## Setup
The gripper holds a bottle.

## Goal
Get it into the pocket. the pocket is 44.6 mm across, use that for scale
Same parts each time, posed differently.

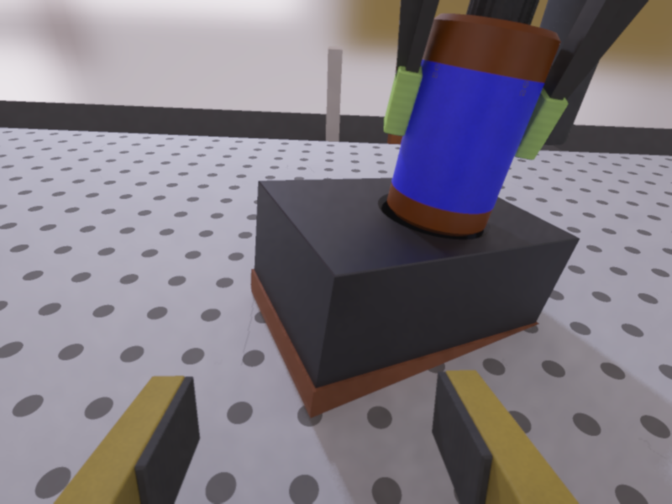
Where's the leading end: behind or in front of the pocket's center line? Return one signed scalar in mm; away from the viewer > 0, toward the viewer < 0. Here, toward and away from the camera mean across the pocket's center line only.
-2.8
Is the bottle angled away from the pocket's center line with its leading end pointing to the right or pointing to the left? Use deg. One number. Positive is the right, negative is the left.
-1
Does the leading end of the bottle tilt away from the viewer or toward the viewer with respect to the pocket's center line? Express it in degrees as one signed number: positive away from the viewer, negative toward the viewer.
0
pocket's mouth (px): (432, 212)
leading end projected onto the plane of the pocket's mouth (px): (434, 215)

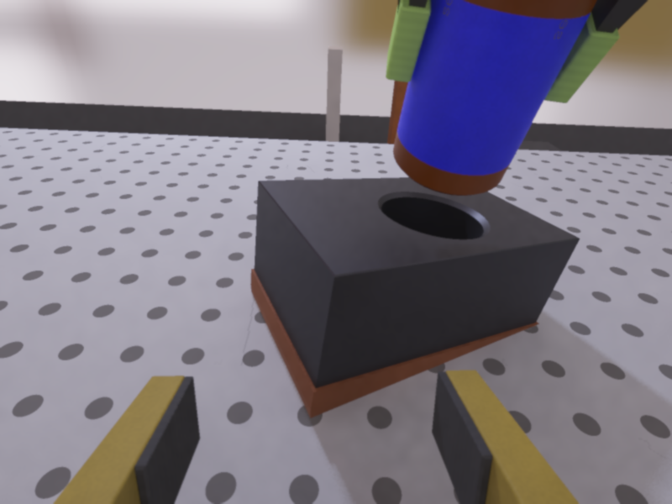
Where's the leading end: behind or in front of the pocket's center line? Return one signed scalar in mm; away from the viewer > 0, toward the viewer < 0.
-8.5
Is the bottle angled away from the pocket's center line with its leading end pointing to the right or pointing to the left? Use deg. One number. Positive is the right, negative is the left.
-4
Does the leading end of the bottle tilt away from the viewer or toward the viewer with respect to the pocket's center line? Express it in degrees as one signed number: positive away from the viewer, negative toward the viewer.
19
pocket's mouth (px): (432, 212)
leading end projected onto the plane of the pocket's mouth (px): (429, 219)

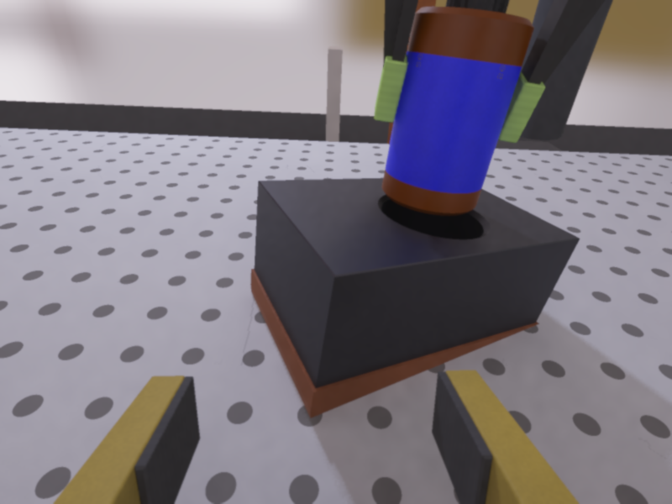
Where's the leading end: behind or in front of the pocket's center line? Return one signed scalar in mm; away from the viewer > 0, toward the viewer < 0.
7.9
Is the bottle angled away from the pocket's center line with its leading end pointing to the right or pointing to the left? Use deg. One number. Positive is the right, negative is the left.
1
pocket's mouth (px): (432, 212)
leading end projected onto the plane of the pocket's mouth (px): (425, 204)
